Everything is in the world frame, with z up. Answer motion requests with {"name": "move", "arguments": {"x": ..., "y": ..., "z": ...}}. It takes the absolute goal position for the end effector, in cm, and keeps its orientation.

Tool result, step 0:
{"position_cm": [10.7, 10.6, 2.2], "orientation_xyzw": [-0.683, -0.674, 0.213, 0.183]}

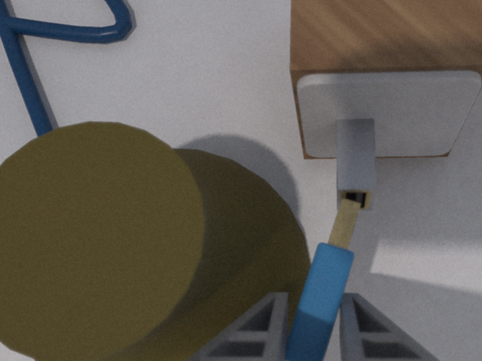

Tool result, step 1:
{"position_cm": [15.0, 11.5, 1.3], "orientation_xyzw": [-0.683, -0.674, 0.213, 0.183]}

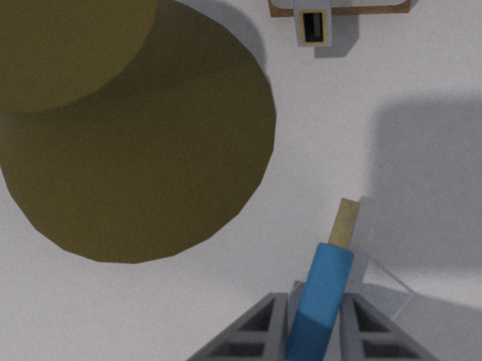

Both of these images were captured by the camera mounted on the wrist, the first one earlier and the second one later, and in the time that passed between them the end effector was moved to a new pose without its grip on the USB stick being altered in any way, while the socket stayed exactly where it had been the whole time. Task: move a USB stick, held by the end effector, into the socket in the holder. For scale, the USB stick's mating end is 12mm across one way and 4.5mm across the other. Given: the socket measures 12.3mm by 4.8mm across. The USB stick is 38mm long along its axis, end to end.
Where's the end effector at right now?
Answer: [15.0, 11.5, 1.3]

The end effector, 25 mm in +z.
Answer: {"name": "move", "arguments": {"x": 15.0, "y": 11.5, "z": 3.8}}

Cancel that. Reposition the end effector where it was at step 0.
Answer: {"name": "move", "arguments": {"x": 10.7, "y": 10.6, "z": 2.2}}
